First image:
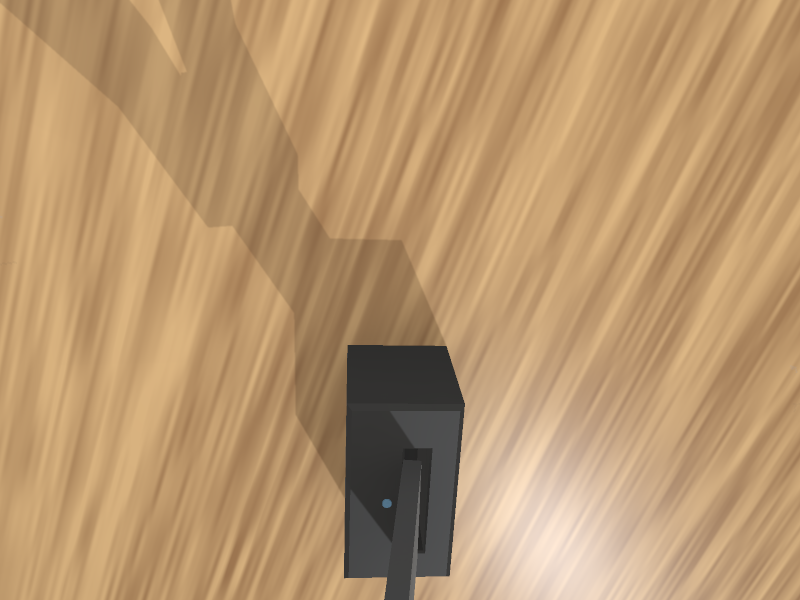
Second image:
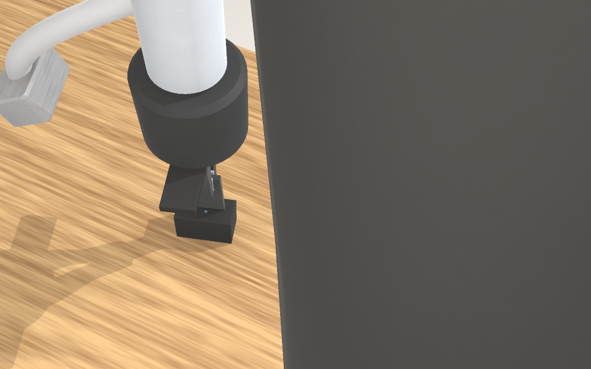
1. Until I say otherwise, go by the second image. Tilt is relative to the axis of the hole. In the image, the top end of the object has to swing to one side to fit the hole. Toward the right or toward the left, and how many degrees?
Toward the right, 3°
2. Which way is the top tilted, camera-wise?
Toward the camera.
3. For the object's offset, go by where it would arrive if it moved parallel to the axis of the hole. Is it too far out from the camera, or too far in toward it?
Too far in toward the camera, 1.1 mm.
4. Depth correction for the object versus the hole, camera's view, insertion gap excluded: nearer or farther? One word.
farther
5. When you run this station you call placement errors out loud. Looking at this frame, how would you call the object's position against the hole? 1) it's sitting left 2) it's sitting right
2
